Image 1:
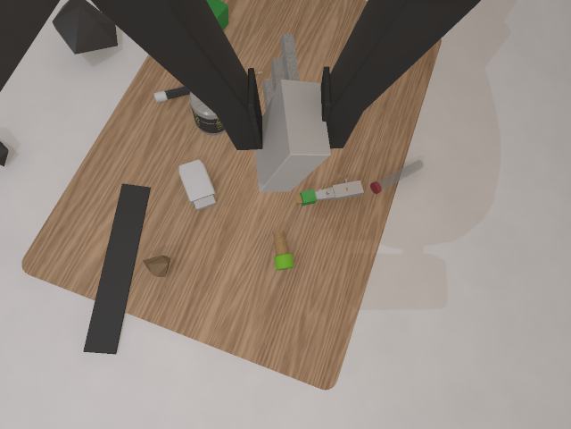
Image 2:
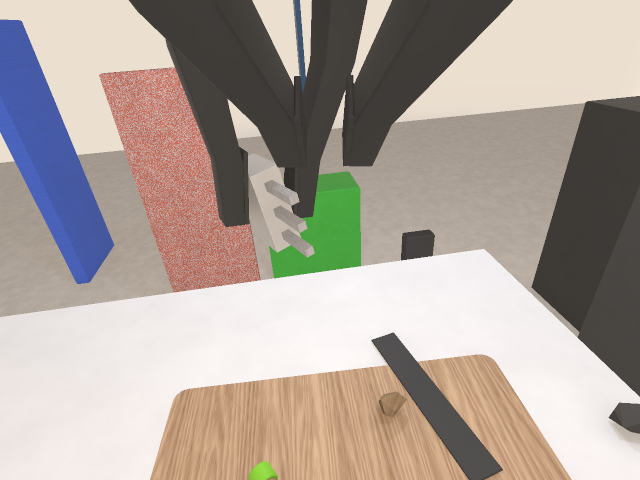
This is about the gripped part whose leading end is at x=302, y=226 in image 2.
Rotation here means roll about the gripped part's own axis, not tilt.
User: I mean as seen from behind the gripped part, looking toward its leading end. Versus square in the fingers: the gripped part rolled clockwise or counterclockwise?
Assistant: Clockwise
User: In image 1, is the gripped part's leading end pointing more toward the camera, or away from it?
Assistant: Away
